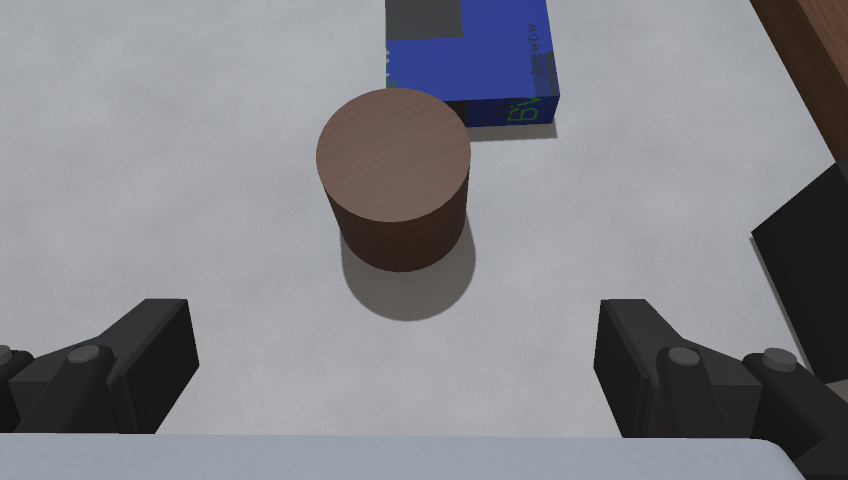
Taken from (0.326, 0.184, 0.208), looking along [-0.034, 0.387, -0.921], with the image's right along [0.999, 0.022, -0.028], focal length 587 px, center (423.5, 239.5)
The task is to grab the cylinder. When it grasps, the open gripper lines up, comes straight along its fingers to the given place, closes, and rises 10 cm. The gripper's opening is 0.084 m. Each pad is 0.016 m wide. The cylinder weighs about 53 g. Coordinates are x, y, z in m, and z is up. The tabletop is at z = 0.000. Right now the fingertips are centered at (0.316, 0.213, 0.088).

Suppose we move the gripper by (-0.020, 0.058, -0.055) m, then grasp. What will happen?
It's held firmly, and lifts cleanly.

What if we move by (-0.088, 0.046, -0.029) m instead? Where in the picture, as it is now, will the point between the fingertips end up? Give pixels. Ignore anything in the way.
(104, 197)
